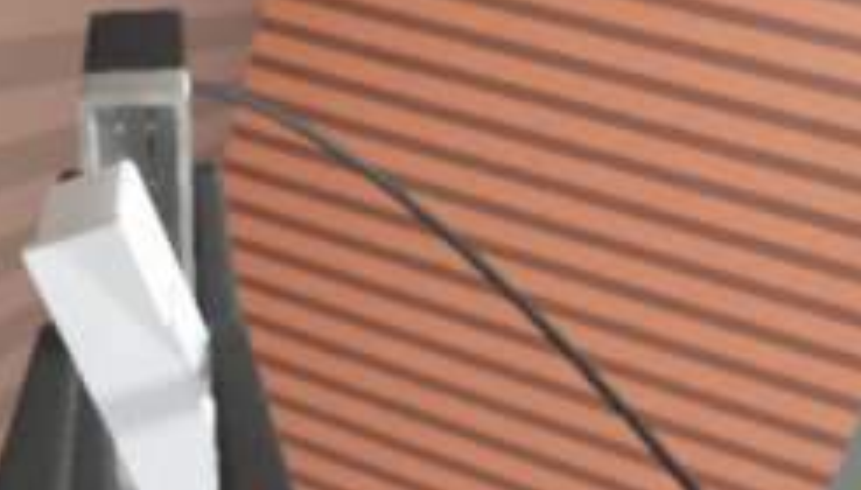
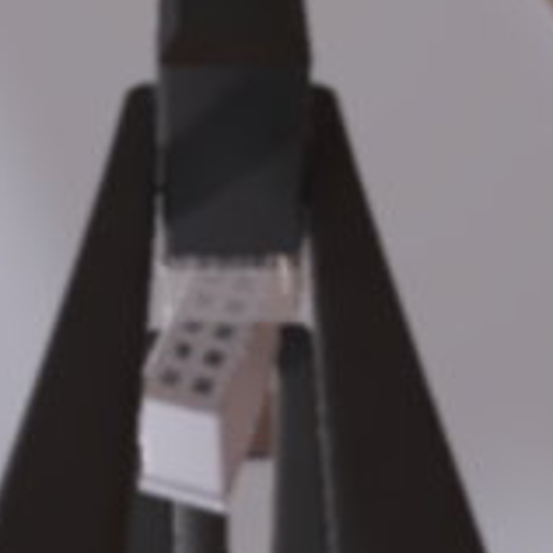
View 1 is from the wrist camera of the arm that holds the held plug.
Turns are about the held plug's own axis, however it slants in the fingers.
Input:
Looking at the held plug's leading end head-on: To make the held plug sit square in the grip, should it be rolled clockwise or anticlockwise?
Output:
anticlockwise
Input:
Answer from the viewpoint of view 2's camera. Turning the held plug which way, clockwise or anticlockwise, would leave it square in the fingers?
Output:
anticlockwise
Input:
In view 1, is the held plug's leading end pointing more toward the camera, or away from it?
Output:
away
